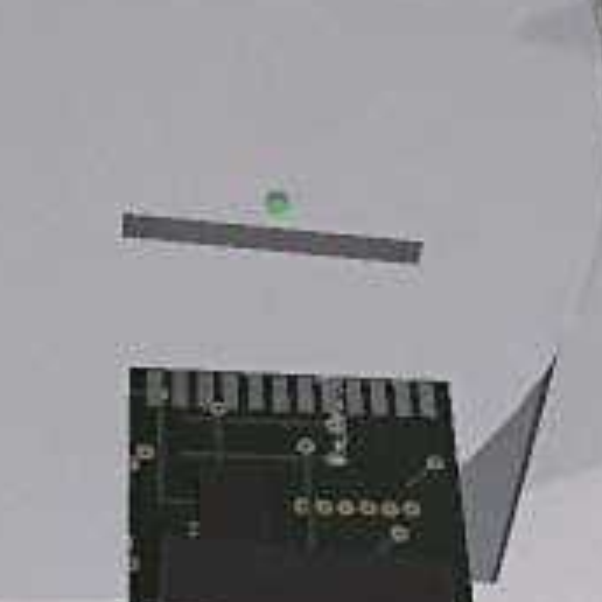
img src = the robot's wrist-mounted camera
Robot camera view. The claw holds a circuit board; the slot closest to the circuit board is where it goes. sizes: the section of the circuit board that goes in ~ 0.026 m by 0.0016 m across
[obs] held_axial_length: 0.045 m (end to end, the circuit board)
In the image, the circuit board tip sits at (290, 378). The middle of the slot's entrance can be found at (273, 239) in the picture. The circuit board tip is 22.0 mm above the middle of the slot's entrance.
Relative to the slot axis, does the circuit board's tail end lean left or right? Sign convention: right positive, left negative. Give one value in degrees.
4
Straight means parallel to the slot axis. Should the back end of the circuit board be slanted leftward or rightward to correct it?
It should be slanted leftward.
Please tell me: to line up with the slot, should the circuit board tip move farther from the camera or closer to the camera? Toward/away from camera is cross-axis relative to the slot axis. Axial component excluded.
farther
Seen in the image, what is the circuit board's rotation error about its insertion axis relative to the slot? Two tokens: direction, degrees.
clockwise 2
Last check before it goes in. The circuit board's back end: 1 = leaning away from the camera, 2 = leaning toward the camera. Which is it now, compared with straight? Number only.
1
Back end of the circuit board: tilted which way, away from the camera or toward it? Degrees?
Away from the camera, 7°
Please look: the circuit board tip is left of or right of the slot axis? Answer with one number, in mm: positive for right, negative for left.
2.1
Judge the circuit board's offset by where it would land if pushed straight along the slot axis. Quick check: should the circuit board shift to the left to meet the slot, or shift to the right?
It should shift to the left.
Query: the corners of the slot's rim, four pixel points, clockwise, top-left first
(123, 213), (423, 241), (419, 265), (122, 237)
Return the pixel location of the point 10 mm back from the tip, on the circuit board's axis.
(295, 478)
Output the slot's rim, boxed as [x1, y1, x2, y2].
[122, 213, 423, 265]
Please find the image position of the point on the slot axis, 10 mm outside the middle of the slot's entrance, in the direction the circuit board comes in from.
(269, 313)
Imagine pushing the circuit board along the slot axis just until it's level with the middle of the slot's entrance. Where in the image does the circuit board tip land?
(298, 207)
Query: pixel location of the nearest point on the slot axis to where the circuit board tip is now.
(263, 410)
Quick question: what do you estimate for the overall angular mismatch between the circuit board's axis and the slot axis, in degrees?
9
